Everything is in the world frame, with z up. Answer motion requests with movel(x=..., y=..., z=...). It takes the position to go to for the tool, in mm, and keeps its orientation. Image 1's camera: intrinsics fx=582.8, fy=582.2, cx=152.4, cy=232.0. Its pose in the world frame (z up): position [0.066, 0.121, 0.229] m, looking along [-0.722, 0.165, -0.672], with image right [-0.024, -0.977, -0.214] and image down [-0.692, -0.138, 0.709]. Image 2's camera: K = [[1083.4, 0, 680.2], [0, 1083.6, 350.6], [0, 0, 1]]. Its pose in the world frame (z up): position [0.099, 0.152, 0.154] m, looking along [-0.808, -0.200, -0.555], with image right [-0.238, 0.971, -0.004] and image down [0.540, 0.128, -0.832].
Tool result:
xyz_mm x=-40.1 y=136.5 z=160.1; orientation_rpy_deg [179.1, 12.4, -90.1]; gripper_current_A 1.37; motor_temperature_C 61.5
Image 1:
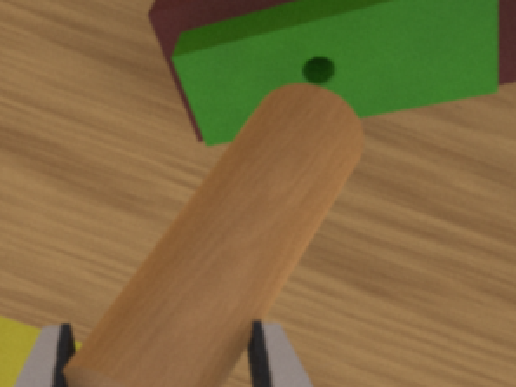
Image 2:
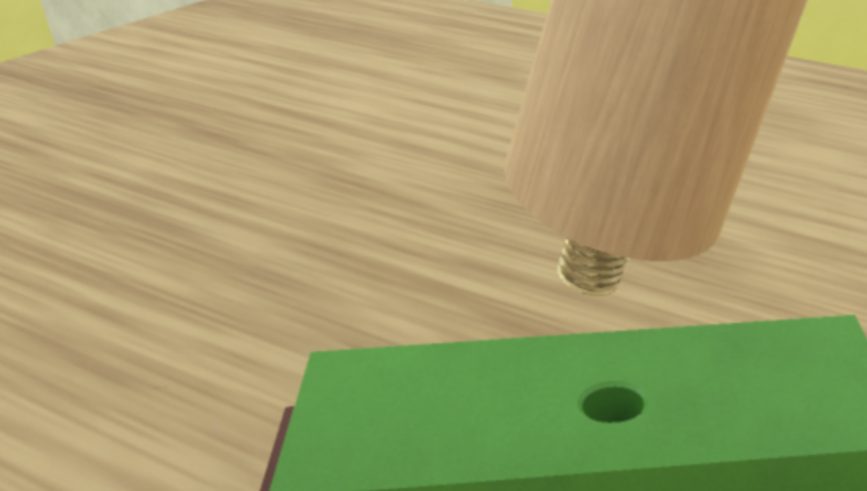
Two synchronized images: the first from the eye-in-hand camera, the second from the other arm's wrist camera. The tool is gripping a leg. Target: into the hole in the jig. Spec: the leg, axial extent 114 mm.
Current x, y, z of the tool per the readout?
x=-40.1 y=136.5 z=160.1

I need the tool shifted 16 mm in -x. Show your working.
Now at x=-40.1 y=136.5 z=160.1
Move by x=-16.0 y=0.0 z=0.0
x: -40.1 - 16.0 = -56.1
y: 136.5 + 0.0 = 136.5
z: 160.1 + 0.0 = 160.1
Answer: movel(x=-56.1, y=136.5, z=160.1)
